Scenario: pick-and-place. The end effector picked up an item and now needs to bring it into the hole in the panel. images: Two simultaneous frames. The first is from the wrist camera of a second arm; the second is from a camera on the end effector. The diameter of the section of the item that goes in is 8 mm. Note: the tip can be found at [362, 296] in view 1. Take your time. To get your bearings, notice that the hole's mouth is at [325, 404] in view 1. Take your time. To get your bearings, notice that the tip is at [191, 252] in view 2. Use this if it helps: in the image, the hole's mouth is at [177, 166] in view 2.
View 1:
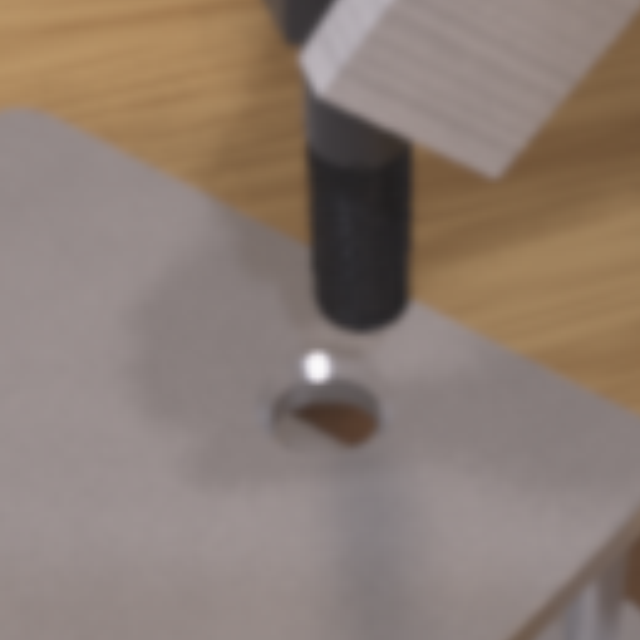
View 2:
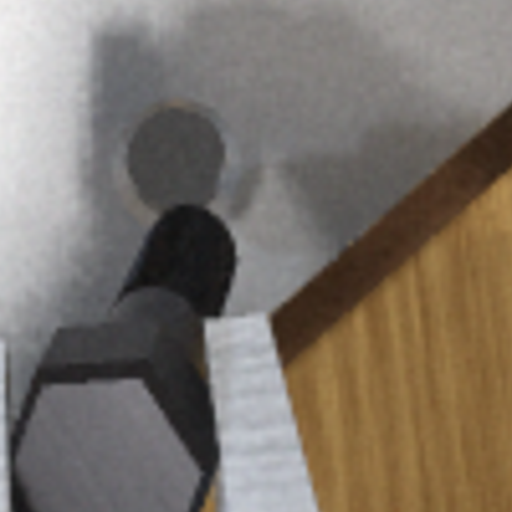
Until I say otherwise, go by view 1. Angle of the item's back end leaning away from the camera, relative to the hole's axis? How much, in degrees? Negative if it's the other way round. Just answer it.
-12
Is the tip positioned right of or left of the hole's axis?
Right
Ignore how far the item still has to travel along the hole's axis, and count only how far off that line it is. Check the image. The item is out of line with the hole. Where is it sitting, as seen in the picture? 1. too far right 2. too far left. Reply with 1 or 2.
1
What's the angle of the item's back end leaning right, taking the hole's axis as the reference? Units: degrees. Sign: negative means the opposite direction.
1
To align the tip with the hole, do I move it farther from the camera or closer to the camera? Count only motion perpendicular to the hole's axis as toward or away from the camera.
Closer
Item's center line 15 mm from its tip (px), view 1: [359, 167]
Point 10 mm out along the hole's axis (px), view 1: [319, 310]
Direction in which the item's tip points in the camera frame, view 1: [-0.02, 0.44, 0.90]
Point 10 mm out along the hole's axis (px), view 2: [185, 206]
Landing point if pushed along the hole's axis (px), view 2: [183, 208]
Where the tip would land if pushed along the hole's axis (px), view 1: [365, 393]
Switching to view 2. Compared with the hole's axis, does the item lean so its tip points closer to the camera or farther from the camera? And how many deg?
4° farther
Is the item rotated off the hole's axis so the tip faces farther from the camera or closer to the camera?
Farther
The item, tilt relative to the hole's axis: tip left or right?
Right
